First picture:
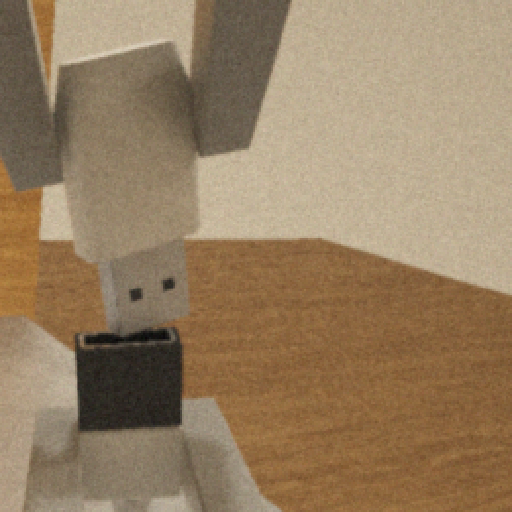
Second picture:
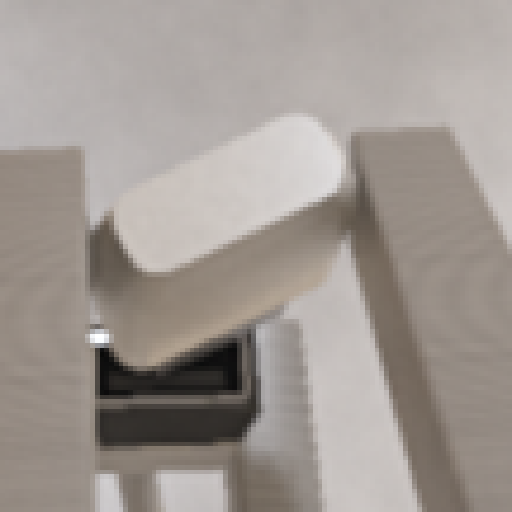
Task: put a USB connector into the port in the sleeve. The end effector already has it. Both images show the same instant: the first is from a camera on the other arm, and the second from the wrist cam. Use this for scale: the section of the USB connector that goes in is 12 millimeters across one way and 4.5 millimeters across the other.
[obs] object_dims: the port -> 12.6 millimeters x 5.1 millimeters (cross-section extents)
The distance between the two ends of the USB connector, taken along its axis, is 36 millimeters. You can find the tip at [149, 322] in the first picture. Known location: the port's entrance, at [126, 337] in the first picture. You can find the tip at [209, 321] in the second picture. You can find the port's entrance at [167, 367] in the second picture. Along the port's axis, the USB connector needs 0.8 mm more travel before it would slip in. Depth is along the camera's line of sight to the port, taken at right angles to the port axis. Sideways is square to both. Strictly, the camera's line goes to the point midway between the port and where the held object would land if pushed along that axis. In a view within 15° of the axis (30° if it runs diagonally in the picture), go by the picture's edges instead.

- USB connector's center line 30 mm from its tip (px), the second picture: [223, 219]
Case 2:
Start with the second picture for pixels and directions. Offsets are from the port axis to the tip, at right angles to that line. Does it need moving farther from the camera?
No.
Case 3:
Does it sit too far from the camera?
Yes.
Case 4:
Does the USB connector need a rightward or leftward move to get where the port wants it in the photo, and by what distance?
Leftward, 1.5 mm
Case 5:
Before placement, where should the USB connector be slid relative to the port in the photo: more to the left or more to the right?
It should be slid more to the left.
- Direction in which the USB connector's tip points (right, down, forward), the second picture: [0.04, 0.26, 0.96]
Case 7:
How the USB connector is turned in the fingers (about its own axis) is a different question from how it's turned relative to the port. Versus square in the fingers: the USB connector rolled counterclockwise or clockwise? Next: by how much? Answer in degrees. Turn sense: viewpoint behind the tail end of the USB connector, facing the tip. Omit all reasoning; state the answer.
Counterclockwise, 23°
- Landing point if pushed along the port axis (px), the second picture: [208, 324]
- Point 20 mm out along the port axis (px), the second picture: [198, 298]
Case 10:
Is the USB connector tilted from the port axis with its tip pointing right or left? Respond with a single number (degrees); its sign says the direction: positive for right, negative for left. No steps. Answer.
4
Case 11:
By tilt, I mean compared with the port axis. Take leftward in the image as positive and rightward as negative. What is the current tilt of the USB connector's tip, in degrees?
-4°
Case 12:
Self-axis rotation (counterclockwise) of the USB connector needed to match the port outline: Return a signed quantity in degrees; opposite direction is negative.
-23
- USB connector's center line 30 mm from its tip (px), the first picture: [123, 103]
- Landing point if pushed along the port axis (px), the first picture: [149, 327]
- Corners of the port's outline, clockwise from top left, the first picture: [83, 334], [167, 329], [171, 340], [84, 346]
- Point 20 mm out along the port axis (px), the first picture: [123, 194]
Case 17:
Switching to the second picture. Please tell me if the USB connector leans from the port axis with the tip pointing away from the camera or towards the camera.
Away
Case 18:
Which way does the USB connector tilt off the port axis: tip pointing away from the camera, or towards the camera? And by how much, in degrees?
Away, 5°
